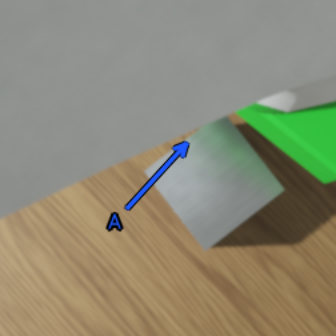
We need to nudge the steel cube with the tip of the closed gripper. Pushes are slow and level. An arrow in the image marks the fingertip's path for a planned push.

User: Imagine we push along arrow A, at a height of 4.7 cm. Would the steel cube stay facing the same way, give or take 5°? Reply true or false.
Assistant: false
